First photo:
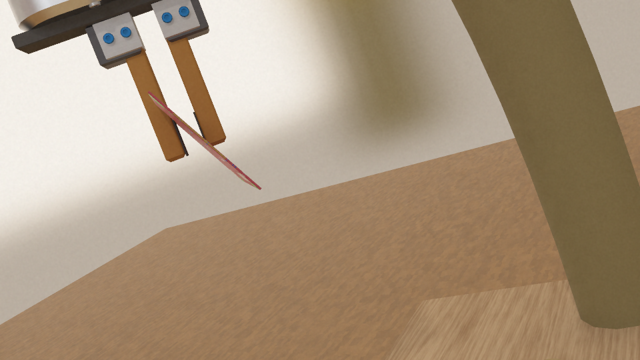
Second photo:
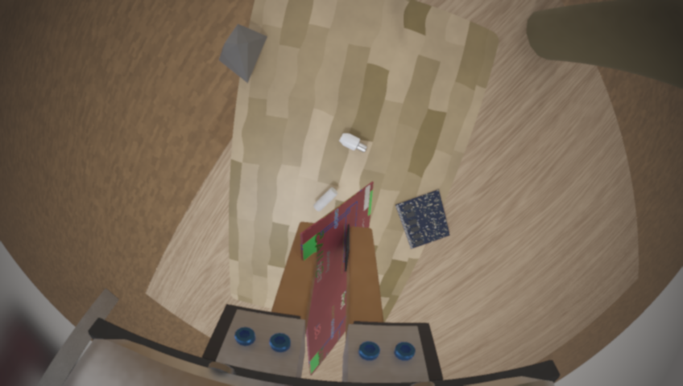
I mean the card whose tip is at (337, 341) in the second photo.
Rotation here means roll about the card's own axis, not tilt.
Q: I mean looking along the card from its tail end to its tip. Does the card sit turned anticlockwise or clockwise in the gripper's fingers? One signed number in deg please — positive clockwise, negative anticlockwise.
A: 27.6
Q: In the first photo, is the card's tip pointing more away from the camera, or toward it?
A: toward
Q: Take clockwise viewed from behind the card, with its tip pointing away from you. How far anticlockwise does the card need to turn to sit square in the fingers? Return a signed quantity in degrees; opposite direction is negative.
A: 27.6
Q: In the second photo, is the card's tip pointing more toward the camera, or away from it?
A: away
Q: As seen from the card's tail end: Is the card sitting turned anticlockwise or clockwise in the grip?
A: clockwise
